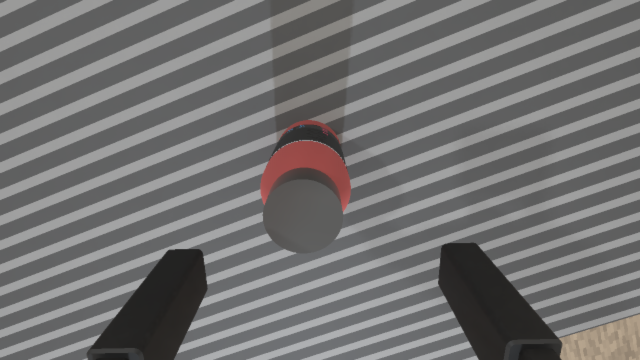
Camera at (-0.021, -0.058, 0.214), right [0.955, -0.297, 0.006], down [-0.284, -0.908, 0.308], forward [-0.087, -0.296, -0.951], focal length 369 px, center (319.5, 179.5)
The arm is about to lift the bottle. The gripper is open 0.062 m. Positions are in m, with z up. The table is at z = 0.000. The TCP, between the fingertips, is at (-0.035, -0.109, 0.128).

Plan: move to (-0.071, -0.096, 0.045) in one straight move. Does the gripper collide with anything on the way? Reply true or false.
true
